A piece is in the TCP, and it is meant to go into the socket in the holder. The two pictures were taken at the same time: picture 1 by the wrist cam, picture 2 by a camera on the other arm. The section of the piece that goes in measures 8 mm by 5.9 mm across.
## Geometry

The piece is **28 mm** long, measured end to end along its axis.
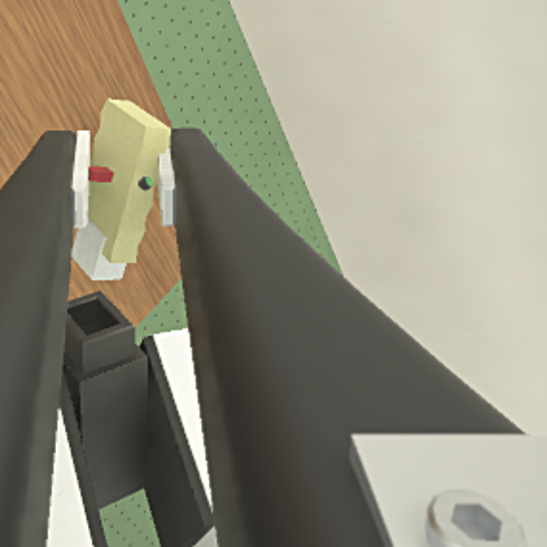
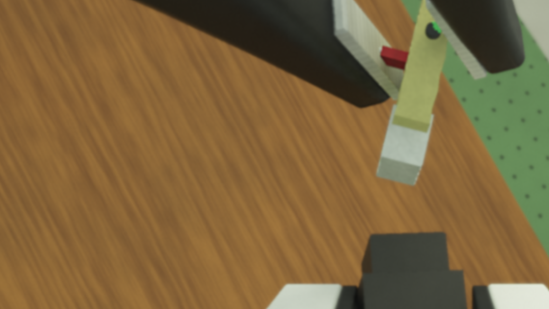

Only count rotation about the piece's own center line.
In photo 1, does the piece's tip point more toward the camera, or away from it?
Away
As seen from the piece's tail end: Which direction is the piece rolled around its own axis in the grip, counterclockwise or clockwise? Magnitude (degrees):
Counterclockwise, 30 degrees
